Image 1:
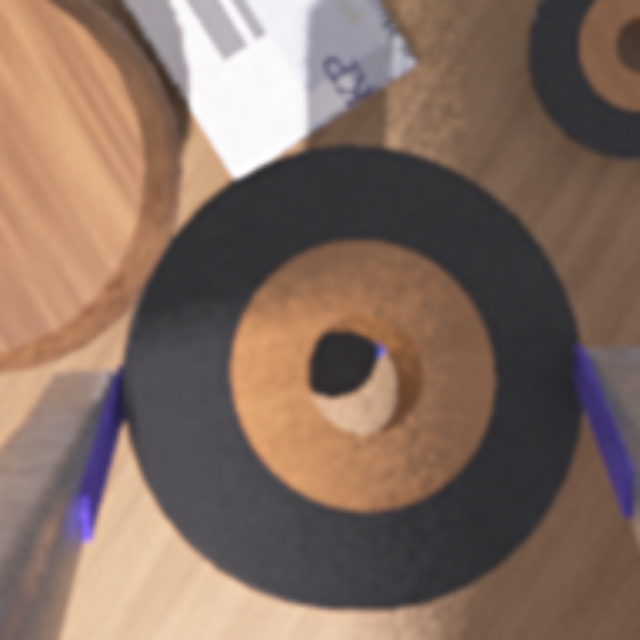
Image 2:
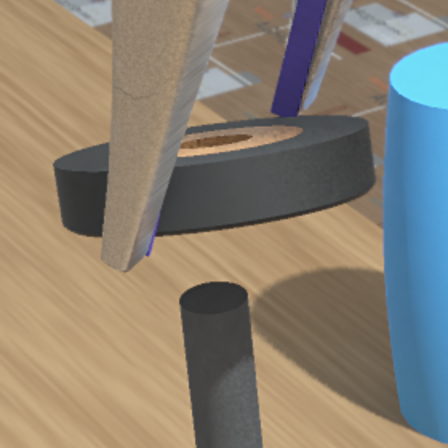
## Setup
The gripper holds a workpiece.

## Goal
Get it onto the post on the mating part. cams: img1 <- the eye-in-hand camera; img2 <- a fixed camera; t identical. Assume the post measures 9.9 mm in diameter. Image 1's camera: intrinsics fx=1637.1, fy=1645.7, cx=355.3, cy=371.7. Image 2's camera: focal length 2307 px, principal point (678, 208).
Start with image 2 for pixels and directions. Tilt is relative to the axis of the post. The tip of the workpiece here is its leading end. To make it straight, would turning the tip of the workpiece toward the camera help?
No

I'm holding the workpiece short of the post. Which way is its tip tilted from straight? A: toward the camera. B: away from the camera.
A

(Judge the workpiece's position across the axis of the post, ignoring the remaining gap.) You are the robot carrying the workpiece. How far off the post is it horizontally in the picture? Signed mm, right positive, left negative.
+3 mm

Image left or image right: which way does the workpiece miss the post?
Image right

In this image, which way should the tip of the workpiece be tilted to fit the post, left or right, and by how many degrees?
Left, 2 degrees
